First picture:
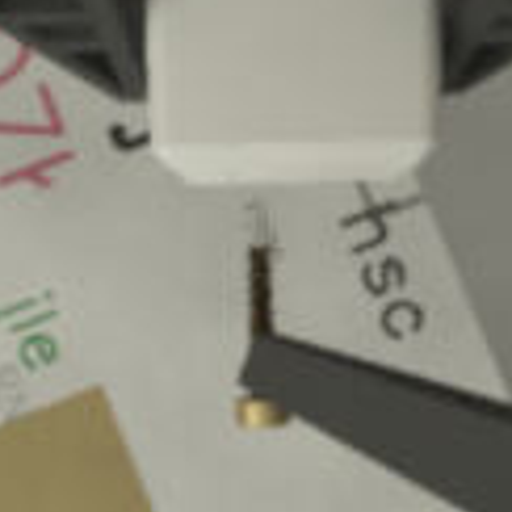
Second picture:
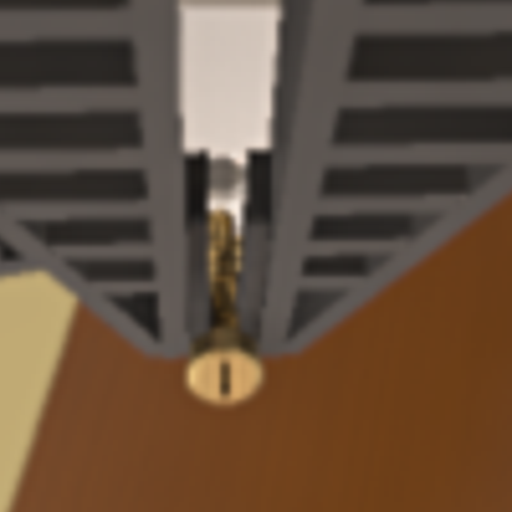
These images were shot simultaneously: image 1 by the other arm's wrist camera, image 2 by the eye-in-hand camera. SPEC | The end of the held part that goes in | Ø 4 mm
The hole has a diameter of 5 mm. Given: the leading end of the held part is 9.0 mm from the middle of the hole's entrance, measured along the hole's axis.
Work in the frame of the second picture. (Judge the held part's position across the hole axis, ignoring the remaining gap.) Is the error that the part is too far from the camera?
No

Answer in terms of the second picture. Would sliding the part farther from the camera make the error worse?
No
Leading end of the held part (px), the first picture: [259, 245]
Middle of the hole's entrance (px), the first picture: [244, 175]
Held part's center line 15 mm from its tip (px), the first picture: [262, 361]
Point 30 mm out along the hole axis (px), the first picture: [251, 406]
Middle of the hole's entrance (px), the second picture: [222, 178]
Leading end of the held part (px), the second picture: [219, 221]
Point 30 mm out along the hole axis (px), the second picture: [230, 373]
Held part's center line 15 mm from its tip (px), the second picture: [222, 320]
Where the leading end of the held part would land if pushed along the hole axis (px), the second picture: [217, 166]
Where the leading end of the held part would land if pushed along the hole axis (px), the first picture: [257, 174]

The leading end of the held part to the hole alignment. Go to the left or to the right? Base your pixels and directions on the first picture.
Left

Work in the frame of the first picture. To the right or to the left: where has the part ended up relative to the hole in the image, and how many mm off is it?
To the right, 1.7 mm
